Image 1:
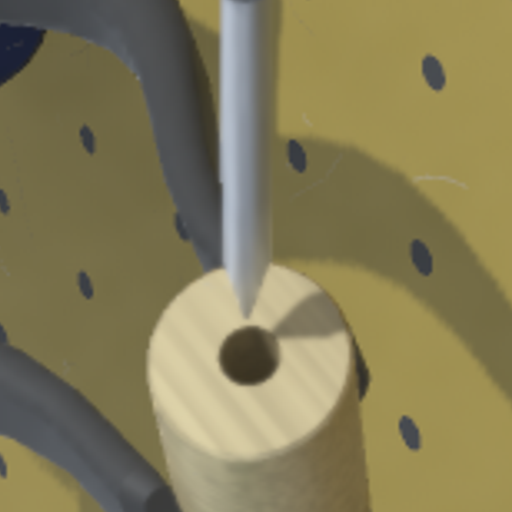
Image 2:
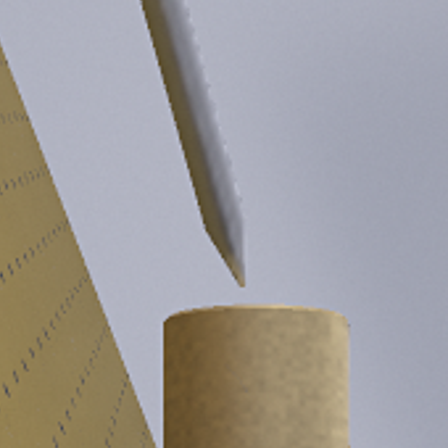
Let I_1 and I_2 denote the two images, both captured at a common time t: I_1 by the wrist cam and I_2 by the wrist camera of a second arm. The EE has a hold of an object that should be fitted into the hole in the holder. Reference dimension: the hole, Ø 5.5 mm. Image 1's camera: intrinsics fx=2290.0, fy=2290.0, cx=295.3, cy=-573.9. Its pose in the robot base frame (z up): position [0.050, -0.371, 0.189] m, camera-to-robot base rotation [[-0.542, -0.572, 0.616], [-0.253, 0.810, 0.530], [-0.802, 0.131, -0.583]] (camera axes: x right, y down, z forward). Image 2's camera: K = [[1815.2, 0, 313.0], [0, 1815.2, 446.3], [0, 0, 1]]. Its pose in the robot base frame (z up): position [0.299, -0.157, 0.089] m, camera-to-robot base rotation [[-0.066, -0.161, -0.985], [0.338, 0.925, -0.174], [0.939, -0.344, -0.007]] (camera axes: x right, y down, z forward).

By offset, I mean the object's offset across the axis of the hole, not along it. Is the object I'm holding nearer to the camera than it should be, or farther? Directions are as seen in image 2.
It's nearer than it should be.
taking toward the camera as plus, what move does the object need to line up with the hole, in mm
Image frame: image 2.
-2 mm
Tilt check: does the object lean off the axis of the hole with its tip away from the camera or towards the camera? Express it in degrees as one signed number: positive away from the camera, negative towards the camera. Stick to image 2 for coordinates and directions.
13
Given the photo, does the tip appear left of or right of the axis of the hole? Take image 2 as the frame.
Left
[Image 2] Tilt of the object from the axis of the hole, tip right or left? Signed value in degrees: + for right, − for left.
15
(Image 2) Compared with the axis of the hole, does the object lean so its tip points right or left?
Right
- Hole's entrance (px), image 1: (249, 355)
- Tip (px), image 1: (246, 316)
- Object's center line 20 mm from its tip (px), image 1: (246, 124)
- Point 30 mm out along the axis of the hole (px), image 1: (216, 162)
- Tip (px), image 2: (243, 286)
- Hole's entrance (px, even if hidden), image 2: (256, 318)
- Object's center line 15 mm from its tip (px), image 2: (200, 134)
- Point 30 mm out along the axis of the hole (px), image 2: (254, 17)
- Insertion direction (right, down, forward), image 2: [0.01, 1.00, -0.08]
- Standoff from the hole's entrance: 3 mm
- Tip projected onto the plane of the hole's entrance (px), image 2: (243, 316)
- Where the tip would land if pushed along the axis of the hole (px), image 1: (249, 333)
